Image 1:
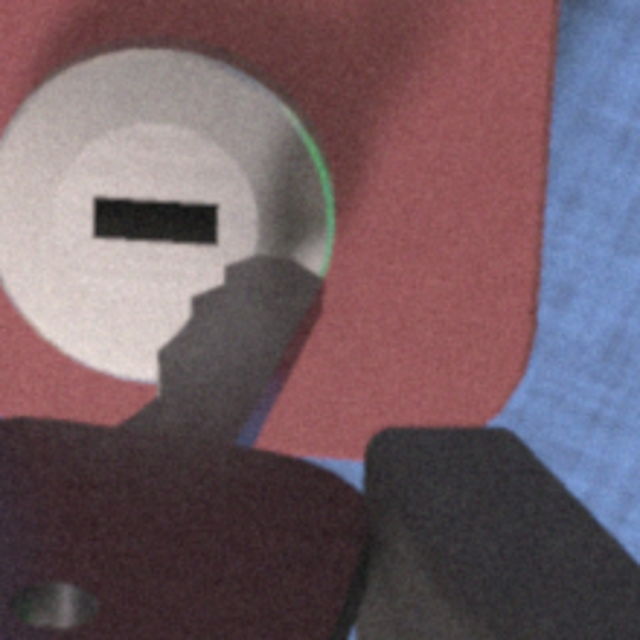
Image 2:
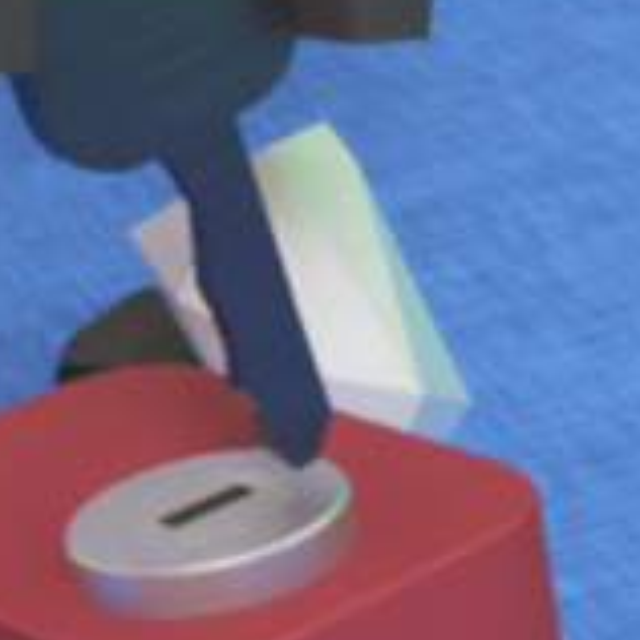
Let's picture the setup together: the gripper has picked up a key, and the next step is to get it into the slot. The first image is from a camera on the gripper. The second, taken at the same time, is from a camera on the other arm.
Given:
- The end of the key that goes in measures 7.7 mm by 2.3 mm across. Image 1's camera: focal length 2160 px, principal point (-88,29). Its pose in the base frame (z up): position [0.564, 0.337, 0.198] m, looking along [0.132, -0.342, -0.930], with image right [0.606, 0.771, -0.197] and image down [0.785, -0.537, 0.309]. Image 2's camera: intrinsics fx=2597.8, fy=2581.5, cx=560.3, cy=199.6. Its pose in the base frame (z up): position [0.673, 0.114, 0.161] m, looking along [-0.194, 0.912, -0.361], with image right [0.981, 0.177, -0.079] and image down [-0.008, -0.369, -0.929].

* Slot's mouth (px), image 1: (155,221)
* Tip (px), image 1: (273,272)
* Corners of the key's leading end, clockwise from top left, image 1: (256,254), (291,258), (290,290), (255,286)
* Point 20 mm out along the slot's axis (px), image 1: (124,326)
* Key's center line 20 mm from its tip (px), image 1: (204,386)
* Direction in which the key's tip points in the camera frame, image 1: [0.35, -0.23, 0.91]
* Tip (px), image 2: (300,462)
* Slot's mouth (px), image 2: (206,506)
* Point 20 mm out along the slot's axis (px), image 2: (161,279)
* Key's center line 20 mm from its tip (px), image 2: (228,251)
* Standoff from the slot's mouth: 1 mm
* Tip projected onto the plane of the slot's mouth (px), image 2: (303,477)
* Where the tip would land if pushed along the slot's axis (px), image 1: (274,265)
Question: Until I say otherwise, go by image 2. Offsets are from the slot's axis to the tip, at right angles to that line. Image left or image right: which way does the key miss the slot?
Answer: Image right
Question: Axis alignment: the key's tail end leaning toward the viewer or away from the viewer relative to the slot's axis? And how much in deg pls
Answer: 5° toward
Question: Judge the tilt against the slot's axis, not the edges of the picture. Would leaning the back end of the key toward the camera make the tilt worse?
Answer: Yes
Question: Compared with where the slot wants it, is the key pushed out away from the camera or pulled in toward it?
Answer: Pushed out
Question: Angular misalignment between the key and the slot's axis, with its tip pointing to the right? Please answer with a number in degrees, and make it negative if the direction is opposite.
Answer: 7
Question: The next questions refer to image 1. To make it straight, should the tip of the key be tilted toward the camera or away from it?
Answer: The tip should be tilted 2° away from the camera.
